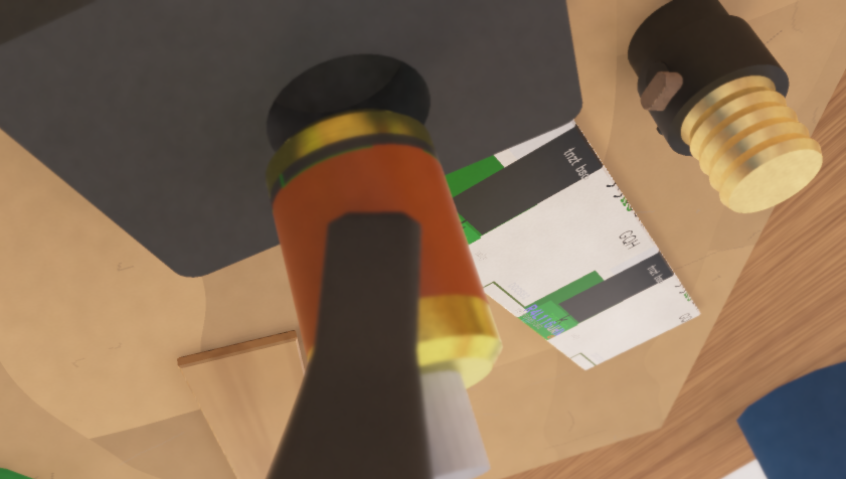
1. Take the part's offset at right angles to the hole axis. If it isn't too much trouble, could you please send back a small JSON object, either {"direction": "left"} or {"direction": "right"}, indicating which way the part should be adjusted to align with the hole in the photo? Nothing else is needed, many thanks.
{"direction": "right"}
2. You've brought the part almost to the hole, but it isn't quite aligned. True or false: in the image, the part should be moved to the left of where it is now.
False
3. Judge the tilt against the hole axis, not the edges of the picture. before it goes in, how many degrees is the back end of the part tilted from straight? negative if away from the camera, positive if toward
-9°
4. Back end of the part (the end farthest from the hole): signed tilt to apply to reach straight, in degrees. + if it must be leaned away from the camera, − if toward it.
-9°
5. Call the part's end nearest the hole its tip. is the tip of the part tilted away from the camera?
no
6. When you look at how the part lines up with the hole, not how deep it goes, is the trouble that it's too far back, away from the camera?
No
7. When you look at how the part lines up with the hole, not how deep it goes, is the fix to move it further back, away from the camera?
Yes
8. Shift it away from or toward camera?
Away
